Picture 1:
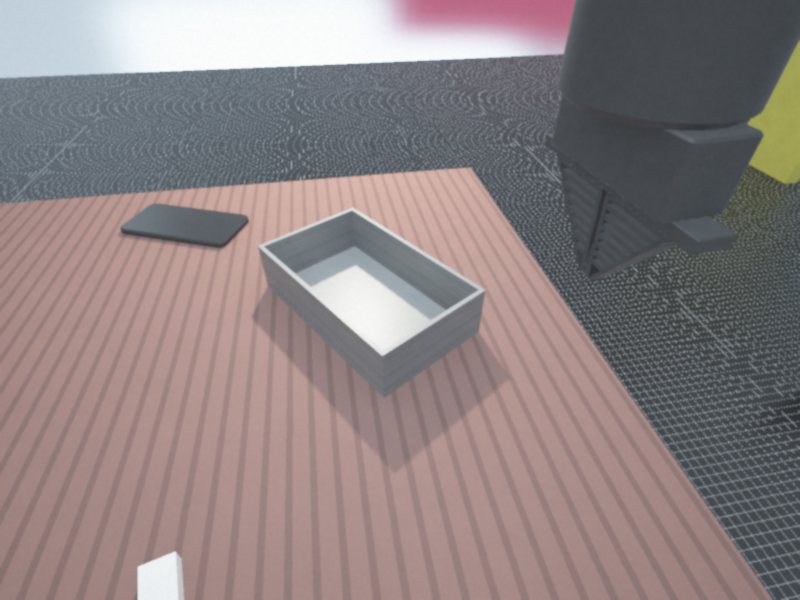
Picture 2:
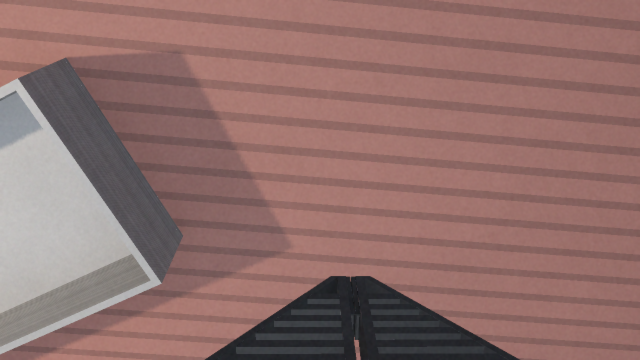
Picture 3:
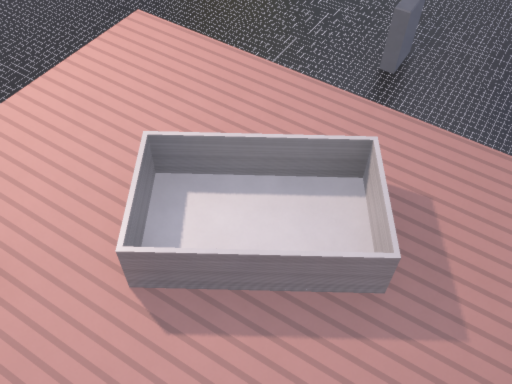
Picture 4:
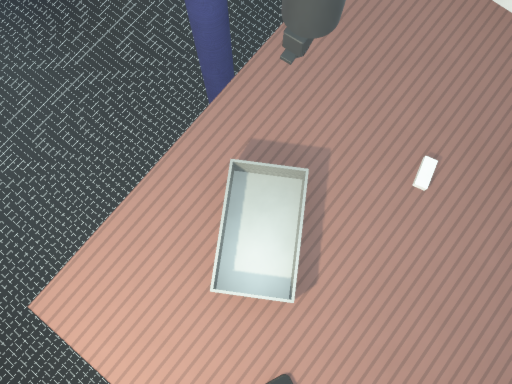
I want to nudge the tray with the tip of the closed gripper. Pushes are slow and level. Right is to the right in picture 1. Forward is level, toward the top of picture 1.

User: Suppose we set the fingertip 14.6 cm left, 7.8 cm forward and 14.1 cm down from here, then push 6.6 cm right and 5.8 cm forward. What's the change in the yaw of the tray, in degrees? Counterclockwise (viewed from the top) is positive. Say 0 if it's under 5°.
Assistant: 30
